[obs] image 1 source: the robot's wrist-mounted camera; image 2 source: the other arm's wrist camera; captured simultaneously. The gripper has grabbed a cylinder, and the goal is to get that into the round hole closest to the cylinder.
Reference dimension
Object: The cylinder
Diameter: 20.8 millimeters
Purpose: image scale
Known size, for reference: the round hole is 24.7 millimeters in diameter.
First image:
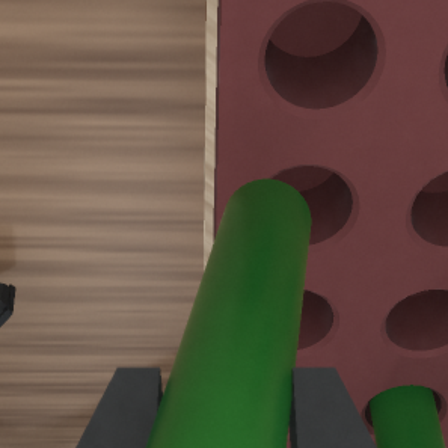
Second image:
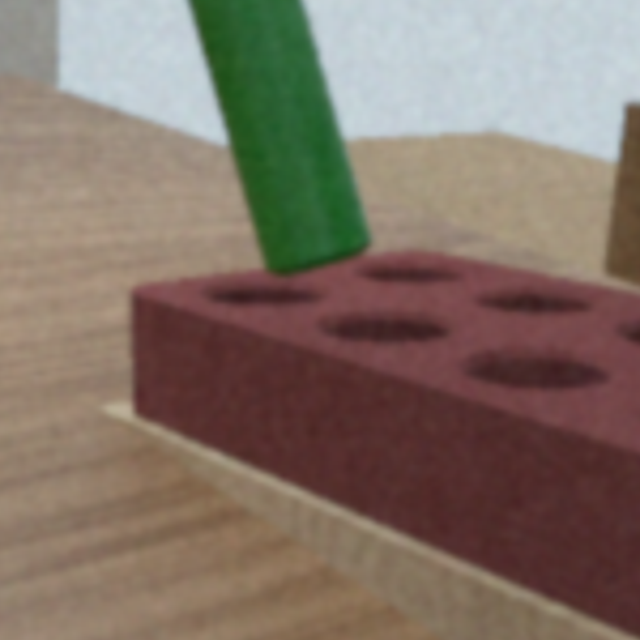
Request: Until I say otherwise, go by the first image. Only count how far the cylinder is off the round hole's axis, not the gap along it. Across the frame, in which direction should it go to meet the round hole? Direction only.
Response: right

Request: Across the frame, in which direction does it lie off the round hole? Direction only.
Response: left

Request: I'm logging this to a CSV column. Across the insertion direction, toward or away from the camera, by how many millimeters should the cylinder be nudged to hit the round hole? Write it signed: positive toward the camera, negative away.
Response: -8.3

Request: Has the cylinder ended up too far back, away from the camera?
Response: No

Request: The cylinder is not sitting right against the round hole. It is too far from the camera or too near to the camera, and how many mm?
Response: Too near to the camera, by 8.3 mm.

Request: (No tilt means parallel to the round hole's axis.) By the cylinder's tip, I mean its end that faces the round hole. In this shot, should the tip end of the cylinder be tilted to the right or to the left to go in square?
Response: It should be tilted to the left.

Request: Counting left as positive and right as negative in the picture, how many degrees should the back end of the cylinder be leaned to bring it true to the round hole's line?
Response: -6°

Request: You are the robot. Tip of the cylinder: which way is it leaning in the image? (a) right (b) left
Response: a

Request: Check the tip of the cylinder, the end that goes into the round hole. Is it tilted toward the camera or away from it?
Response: Away from it

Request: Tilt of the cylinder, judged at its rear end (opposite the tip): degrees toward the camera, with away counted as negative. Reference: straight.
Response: 16°
